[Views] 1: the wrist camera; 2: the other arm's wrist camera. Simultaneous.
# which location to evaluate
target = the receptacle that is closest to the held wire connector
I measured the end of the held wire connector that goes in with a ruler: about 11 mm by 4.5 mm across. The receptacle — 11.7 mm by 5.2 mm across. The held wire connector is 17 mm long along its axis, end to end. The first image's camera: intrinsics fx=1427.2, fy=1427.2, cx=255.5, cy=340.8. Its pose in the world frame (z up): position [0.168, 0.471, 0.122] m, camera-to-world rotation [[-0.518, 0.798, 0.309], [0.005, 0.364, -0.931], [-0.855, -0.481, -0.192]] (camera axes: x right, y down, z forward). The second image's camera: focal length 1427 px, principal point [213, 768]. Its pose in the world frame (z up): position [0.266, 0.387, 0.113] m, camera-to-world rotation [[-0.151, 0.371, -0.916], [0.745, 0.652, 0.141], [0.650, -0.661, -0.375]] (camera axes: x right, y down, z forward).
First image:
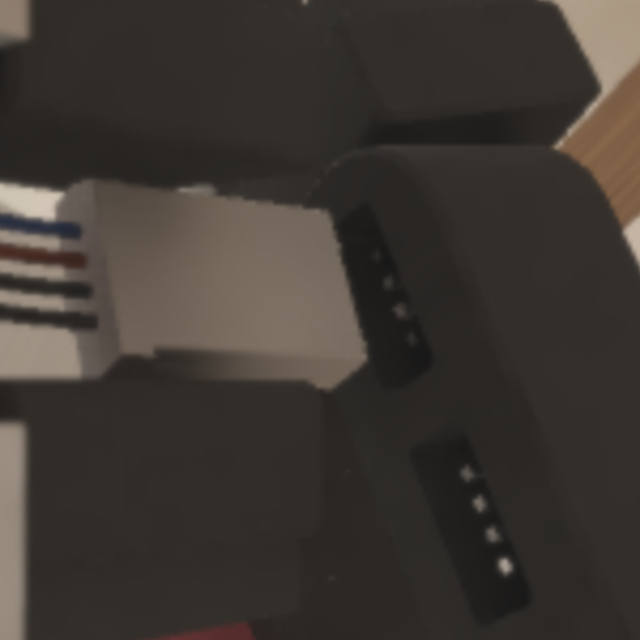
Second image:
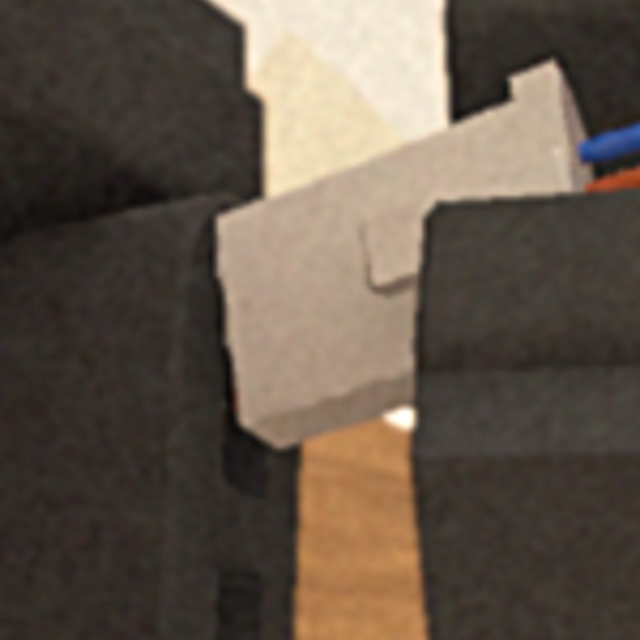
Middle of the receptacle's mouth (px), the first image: [376, 298]
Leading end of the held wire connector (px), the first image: [331, 299]
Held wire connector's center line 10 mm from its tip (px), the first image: [198, 287]
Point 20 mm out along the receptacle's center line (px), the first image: [107, 323]
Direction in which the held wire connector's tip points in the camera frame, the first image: [0.84, 0.06, 0.54]
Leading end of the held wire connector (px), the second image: [244, 336]
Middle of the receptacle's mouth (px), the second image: [248, 384]
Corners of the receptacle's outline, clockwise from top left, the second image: [230, 255], [273, 294], [265, 506], [221, 480]
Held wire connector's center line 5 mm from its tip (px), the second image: [335, 304]
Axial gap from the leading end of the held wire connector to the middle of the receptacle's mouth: 1.1 mm
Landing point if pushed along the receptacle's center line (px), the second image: [225, 339]
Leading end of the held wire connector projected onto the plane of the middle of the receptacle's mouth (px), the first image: [344, 298]

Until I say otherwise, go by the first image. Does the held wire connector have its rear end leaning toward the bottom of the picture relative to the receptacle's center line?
No

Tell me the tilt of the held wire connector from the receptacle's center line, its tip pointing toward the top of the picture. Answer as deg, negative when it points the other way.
-9

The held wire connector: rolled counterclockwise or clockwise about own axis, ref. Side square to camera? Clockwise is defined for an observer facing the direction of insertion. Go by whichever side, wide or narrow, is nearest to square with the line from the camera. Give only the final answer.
Counterclockwise

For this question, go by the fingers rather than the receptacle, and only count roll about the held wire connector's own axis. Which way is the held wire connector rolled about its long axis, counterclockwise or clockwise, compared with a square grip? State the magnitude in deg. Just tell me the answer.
26° counterclockwise

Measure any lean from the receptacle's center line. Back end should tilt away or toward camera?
toward

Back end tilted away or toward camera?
away

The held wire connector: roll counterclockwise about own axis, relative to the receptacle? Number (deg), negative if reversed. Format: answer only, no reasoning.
1

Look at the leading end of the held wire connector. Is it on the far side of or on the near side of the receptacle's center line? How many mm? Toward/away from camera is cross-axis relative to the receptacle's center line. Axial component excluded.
3.1 mm to the far side

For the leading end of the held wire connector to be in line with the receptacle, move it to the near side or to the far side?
Near side

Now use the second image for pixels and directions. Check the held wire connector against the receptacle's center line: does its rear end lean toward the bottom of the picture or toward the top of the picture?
Up

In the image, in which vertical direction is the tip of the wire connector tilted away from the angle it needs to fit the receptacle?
Down

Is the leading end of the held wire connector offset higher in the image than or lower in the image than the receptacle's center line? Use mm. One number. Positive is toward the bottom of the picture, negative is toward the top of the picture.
-2.4

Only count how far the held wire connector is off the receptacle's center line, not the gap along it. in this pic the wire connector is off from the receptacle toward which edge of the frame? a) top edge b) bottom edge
a
